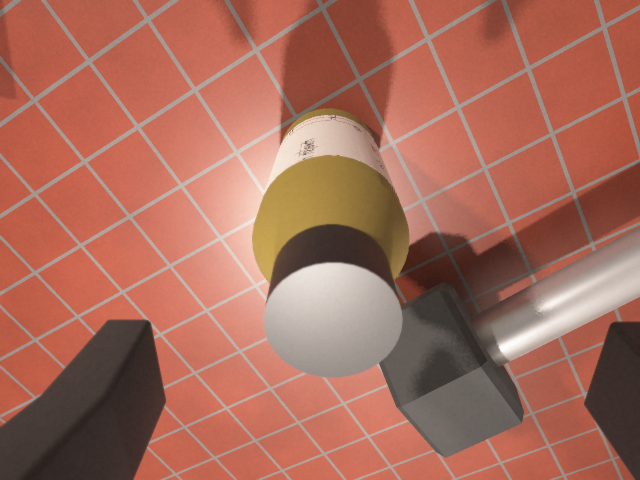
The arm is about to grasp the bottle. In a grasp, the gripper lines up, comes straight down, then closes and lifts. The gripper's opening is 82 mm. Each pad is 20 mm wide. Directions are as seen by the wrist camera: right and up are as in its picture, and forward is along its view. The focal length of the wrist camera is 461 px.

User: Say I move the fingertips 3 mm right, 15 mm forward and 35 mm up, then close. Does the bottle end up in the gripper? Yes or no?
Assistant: No

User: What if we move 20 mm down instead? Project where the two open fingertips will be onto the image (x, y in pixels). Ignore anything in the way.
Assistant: (159, 471) and (596, 474)

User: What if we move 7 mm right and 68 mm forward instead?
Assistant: (251, 309) and (496, 310)

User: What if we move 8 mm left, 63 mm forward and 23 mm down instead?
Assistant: (201, 383) and (454, 385)
